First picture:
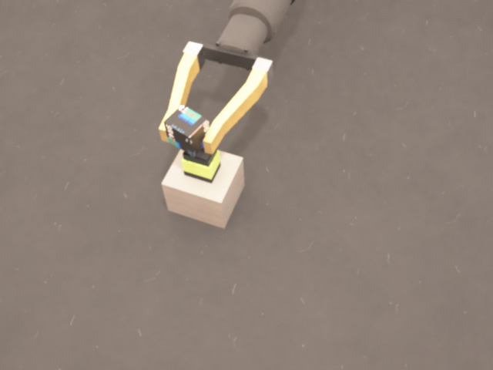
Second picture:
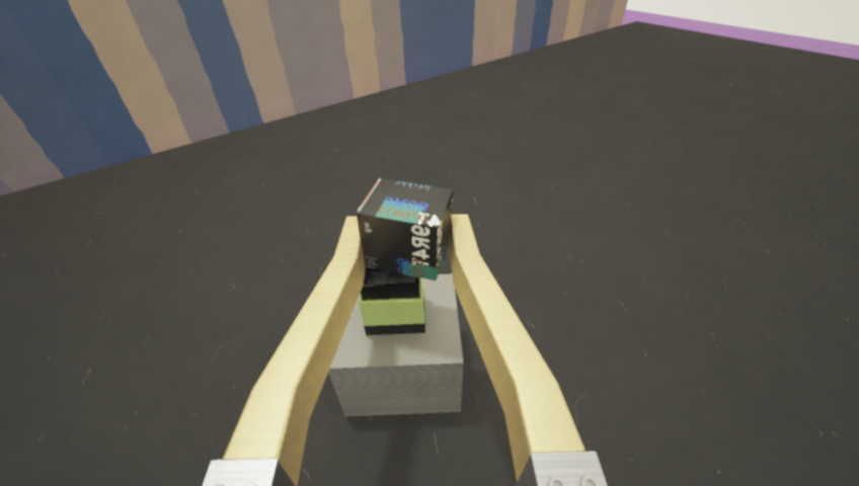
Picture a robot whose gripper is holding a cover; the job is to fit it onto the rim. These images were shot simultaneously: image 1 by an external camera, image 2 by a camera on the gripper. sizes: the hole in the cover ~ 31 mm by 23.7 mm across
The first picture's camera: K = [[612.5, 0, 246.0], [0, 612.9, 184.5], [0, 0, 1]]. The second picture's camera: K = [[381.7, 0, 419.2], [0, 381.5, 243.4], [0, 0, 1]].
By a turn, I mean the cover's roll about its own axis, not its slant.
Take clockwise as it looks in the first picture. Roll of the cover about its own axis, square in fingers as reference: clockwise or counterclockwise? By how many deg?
17° clockwise
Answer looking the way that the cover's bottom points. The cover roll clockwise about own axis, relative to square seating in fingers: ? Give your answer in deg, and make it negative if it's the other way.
17
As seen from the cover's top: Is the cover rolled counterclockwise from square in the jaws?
no
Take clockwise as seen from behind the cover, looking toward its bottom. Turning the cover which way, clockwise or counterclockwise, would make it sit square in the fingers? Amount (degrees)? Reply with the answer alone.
17° counterclockwise
